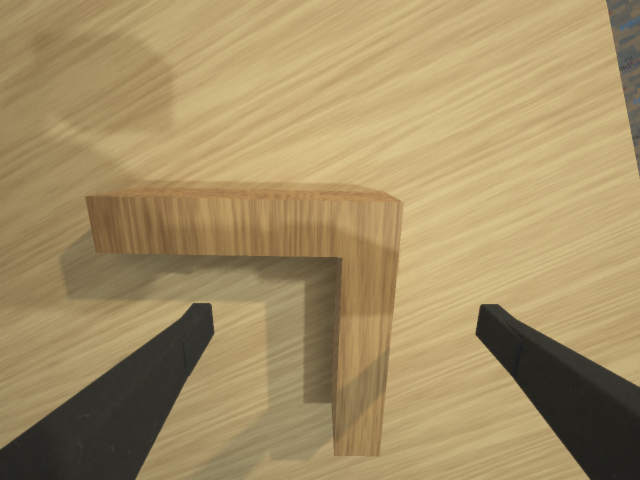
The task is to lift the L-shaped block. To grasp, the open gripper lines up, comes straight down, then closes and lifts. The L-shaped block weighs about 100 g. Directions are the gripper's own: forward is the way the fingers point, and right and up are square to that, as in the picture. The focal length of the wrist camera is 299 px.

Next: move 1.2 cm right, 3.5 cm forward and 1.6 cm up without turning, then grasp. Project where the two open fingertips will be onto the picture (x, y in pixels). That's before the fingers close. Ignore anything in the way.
(261, 246) and (467, 247)

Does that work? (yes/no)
no
